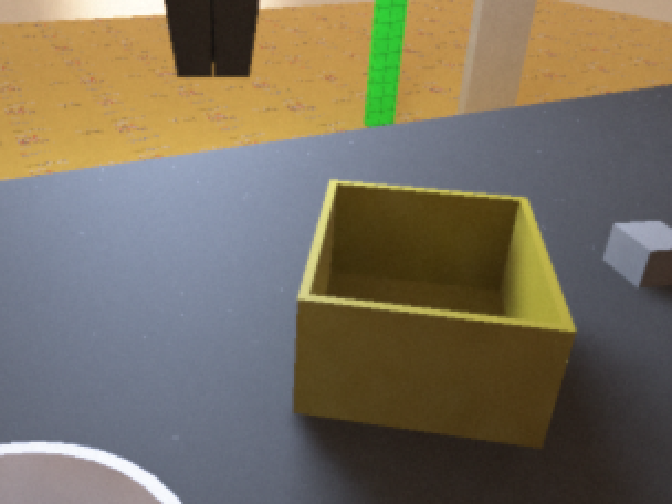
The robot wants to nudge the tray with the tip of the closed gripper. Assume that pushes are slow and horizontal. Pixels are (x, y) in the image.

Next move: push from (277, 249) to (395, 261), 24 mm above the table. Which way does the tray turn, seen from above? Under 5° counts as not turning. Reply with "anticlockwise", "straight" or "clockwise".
clockwise
